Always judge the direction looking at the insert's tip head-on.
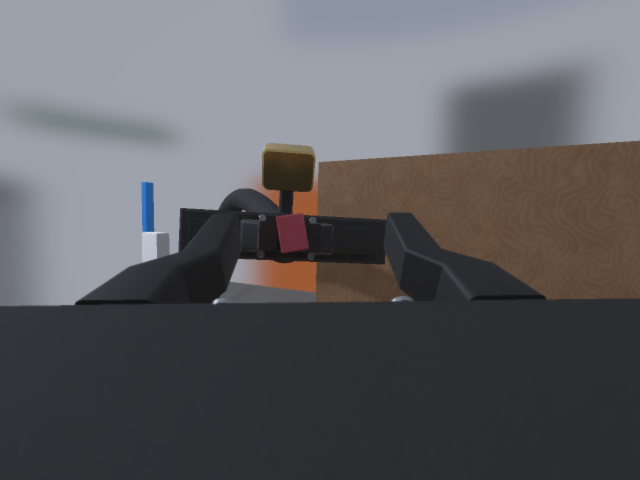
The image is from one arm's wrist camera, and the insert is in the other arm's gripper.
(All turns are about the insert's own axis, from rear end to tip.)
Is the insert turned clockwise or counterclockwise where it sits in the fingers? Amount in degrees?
12° counterclockwise
